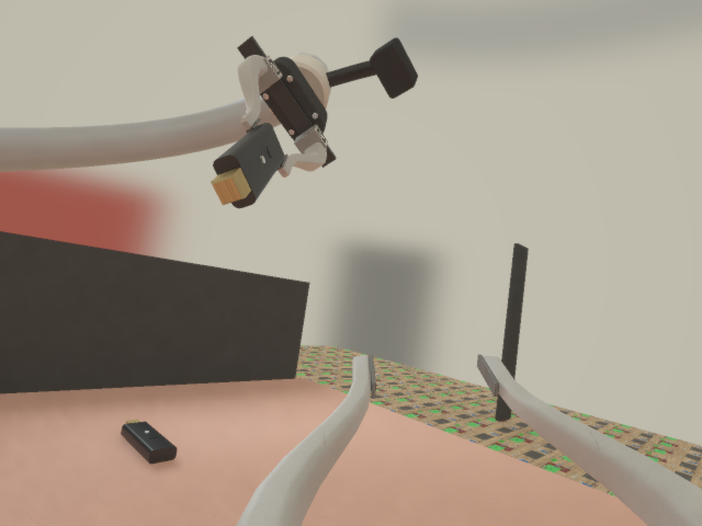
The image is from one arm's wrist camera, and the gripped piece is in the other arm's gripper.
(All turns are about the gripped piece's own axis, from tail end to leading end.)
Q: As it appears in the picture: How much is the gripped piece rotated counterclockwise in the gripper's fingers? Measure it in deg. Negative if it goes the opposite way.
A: -14
